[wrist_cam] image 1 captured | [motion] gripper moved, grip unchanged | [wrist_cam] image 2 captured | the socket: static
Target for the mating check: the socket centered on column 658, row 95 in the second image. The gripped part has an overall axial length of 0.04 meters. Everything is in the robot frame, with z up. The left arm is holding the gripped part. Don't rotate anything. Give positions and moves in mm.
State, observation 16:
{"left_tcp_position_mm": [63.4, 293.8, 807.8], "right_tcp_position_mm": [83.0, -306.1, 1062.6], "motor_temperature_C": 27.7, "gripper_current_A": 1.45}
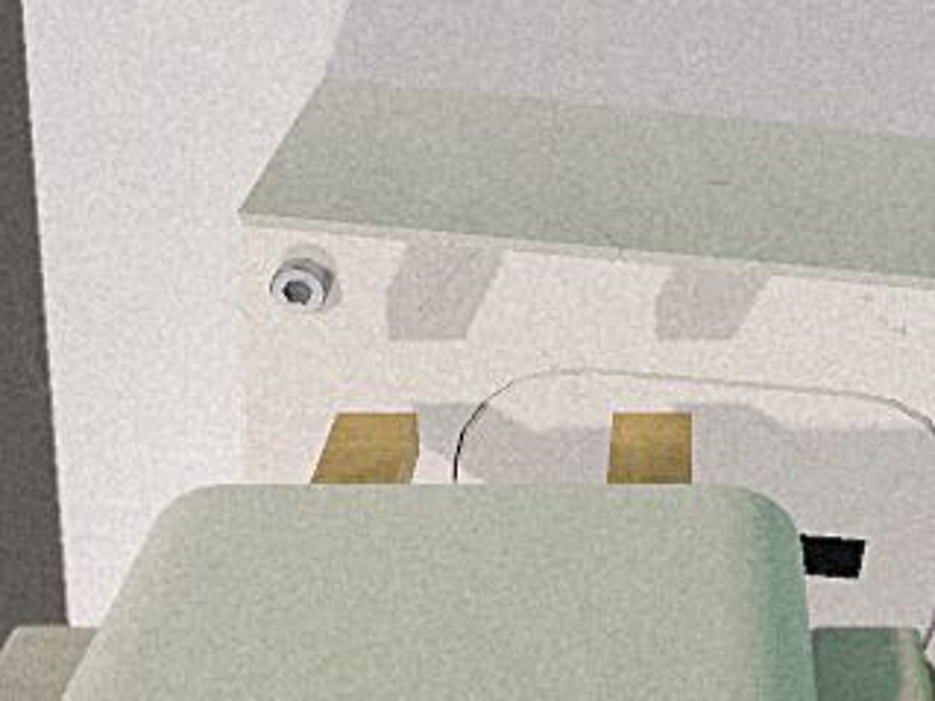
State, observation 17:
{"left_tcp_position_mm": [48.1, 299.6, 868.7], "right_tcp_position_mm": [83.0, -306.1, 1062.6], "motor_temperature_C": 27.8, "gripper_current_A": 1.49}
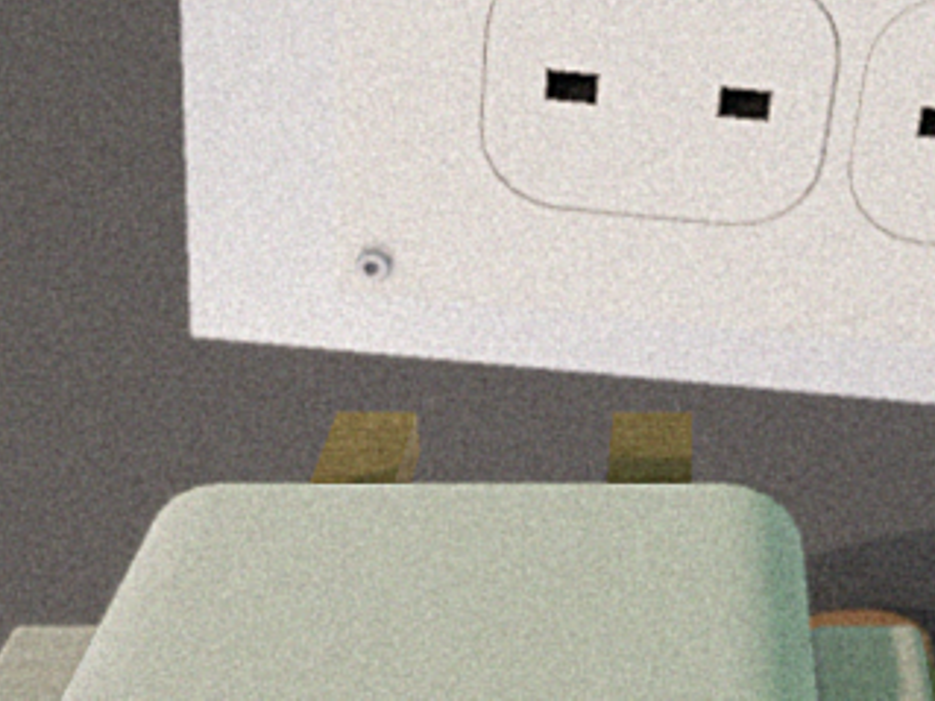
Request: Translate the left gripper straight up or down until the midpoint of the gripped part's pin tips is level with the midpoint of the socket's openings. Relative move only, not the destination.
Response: [0.0, 0.0, -66.1]
